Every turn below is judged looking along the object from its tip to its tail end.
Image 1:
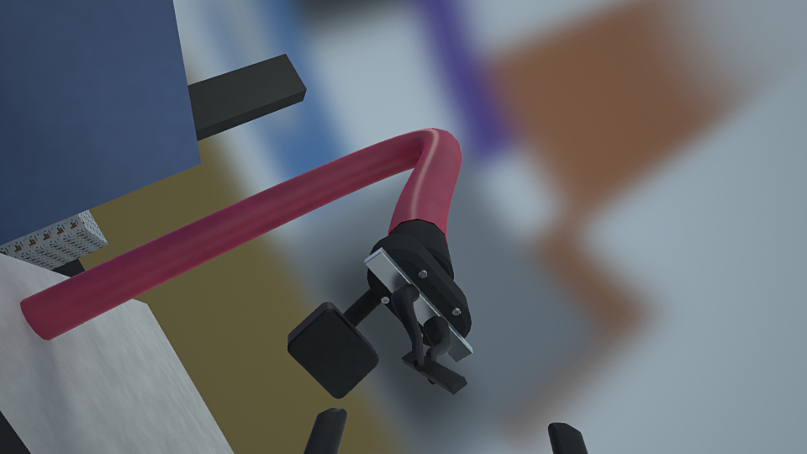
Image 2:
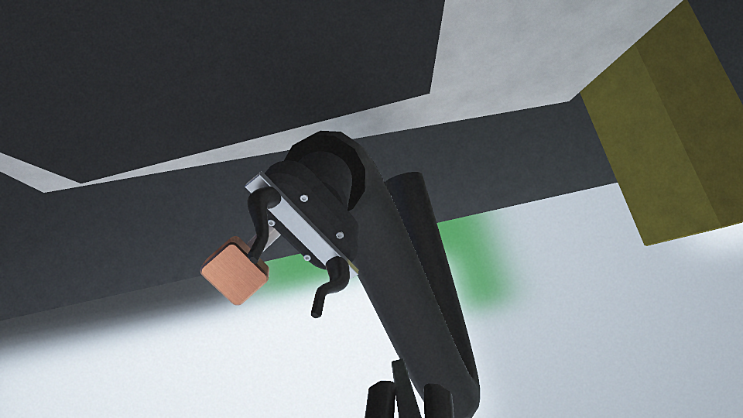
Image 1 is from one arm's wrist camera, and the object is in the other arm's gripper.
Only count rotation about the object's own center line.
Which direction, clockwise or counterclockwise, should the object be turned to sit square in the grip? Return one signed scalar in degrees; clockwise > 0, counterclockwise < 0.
-16.5

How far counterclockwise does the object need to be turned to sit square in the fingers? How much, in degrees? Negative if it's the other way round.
16.5
